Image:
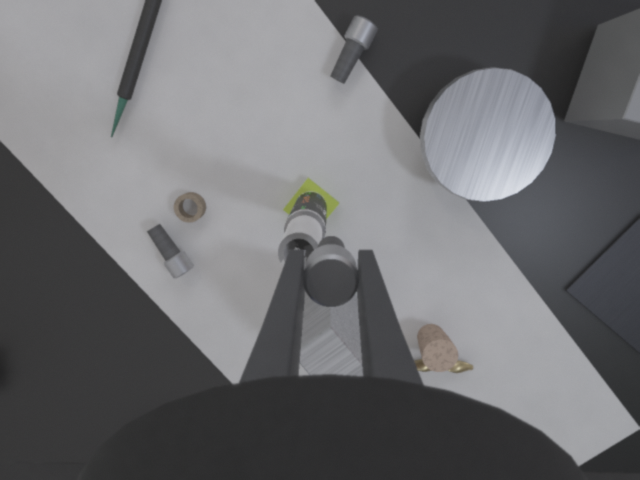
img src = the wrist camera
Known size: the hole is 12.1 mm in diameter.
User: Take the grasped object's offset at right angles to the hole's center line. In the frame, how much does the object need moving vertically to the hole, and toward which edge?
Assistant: 6 mm, toward the bottom edge

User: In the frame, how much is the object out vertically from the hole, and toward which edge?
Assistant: 6 mm, toward the top edge

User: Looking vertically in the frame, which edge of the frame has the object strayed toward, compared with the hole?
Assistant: The top edge

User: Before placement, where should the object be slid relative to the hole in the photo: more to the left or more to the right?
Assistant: It should be slid more to the left.
